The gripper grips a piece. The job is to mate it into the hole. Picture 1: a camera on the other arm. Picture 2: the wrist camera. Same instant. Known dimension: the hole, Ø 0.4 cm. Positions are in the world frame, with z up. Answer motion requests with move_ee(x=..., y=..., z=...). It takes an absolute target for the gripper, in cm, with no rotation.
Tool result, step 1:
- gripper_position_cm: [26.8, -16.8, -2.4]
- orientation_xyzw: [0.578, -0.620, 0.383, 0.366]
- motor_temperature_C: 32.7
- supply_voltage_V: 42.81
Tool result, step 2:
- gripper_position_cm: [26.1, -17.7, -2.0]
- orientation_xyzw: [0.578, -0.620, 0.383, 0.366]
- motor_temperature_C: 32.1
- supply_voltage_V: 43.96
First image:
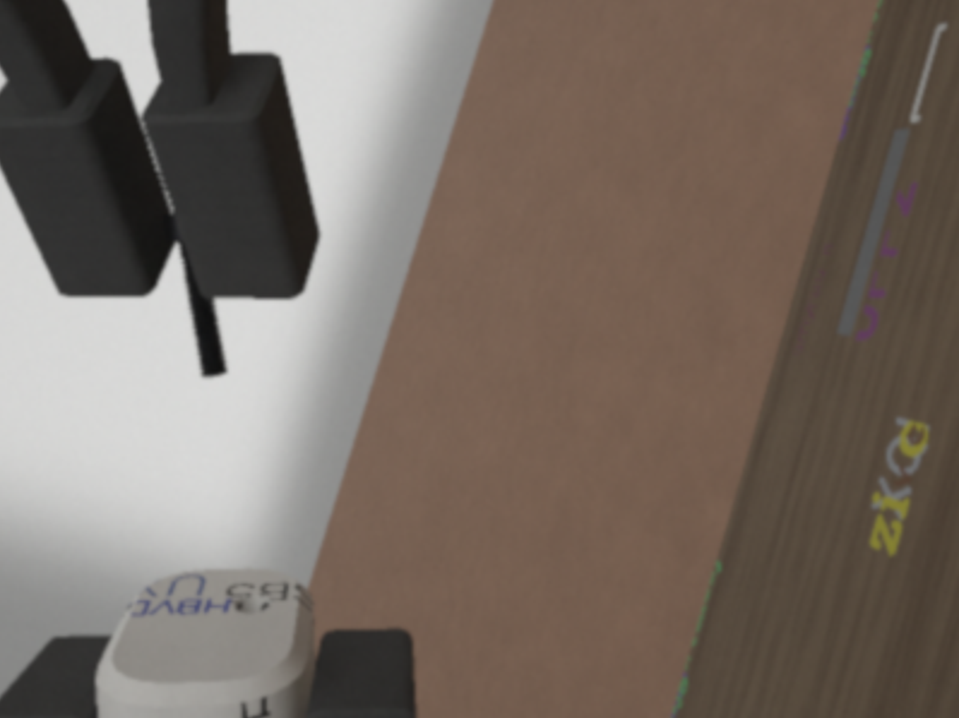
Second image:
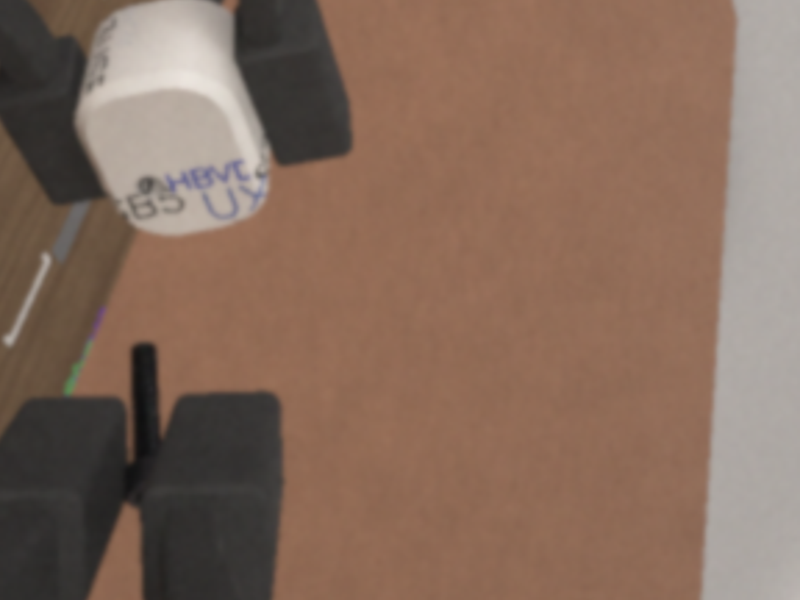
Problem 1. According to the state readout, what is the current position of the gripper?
[26.1, -17.7, -2.0]
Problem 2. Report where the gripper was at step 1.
[26.8, -16.8, -2.4]
